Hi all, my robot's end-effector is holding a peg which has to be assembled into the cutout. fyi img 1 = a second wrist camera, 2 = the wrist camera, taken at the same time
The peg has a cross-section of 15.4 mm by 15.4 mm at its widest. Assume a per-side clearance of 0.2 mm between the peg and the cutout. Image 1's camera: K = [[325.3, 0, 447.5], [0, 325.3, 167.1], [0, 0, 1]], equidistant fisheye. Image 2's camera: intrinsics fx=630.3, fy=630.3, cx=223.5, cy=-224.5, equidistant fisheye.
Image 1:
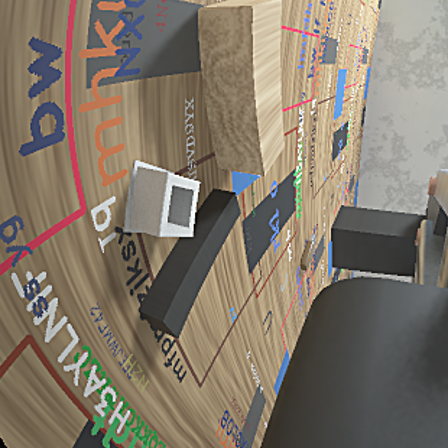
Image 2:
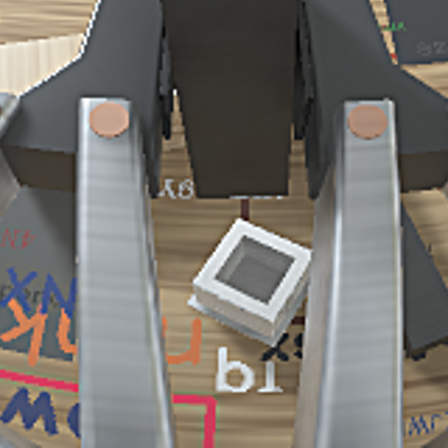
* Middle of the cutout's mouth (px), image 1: (180, 207)
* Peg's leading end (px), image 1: (336, 235)
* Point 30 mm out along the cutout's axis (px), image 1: (241, 221)
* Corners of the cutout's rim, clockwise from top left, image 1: (172, 184), (194, 190), (189, 228), (166, 226)
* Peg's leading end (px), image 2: (241, 160)
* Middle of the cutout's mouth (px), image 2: (254, 269)
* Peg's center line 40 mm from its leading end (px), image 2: (232, 17)
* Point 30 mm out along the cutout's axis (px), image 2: (254, 227)
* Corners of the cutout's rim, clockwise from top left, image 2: (243, 234), (296, 258), (267, 305), (212, 278)
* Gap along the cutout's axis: 0.0673 m
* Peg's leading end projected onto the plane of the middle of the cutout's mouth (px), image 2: (246, 276)
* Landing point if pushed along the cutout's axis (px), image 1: (176, 204)
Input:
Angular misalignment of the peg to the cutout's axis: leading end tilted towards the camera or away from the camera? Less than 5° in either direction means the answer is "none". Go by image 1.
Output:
none
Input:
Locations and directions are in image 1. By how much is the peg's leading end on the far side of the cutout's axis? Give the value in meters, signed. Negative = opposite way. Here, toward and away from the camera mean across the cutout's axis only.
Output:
-0.0031
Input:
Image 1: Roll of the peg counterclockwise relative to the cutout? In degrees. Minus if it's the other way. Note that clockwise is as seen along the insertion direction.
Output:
30.9
